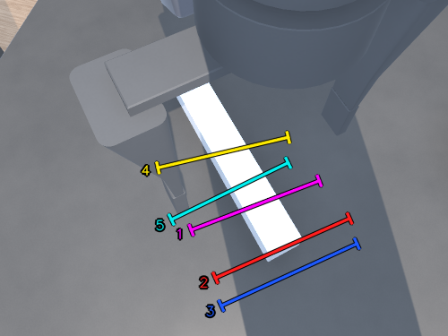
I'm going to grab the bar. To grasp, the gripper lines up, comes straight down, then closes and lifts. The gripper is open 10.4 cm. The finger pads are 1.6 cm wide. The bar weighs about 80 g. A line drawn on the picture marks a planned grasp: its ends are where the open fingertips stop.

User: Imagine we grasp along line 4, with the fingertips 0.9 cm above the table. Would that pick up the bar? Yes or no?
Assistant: Yes
